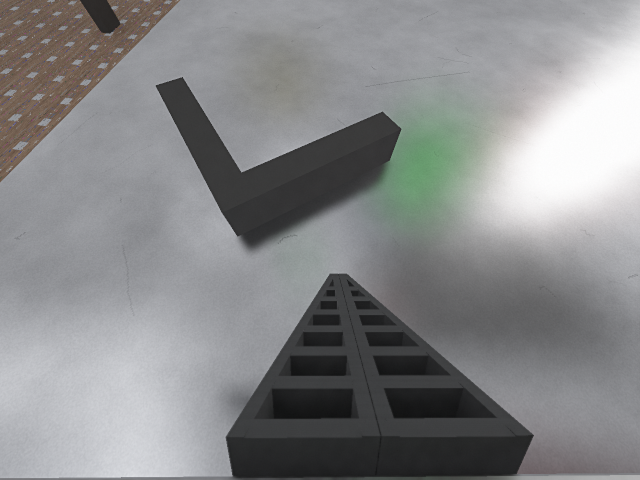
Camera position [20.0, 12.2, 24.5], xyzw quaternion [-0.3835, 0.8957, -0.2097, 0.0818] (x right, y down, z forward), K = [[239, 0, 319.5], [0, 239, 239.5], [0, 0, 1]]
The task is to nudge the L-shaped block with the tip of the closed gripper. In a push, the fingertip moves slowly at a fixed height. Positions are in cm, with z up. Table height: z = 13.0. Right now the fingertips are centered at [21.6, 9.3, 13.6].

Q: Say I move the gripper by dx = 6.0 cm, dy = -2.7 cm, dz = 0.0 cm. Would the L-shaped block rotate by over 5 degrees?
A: Yes.
